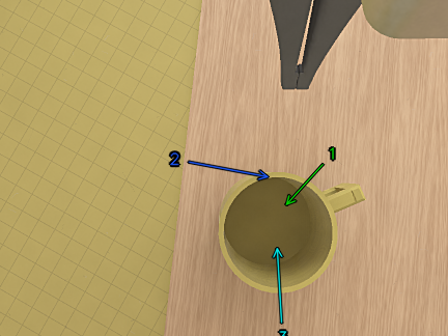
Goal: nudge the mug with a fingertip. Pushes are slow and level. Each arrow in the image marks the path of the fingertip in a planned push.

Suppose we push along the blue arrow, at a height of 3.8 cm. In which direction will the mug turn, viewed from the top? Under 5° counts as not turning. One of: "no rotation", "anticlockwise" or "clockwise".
clockwise
